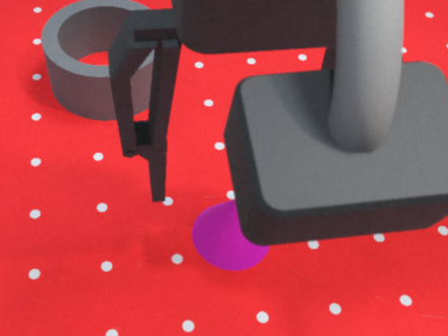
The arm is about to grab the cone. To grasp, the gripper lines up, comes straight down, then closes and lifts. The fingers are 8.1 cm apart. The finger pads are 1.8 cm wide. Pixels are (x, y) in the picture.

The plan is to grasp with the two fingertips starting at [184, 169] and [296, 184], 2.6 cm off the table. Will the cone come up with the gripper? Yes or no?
No
